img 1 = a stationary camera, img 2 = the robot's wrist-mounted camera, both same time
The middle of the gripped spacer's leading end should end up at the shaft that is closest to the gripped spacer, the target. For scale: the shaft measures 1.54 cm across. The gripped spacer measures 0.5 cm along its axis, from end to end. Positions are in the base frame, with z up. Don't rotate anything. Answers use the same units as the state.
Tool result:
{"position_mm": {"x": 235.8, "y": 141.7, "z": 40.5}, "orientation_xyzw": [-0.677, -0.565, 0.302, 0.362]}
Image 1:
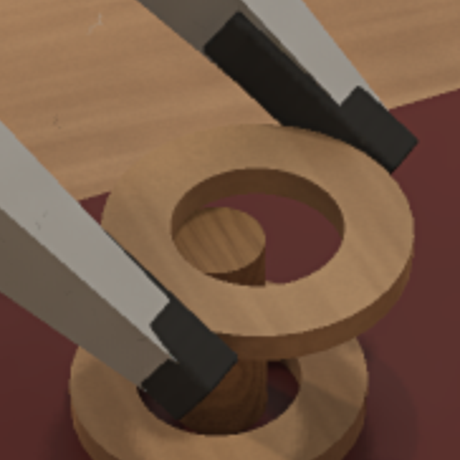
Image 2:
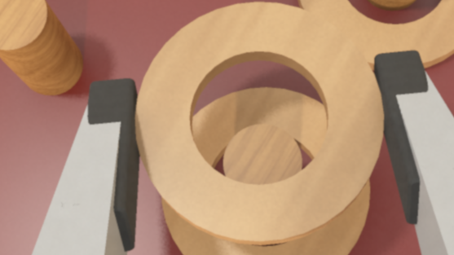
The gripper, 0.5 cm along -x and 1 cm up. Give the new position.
{"x": 230.8, "y": 141.7, "z": 50.5}
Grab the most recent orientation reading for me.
[-0.677, -0.565, 0.302, 0.362]
